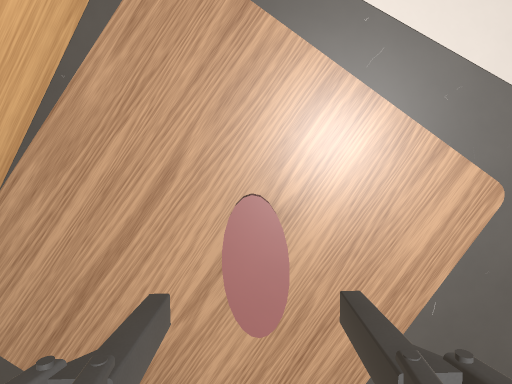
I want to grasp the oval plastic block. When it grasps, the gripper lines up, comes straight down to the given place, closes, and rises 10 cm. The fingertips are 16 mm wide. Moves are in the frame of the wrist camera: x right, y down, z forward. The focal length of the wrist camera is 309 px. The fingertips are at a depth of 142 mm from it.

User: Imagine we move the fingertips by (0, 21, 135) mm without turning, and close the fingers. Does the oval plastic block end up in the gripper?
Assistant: Yes
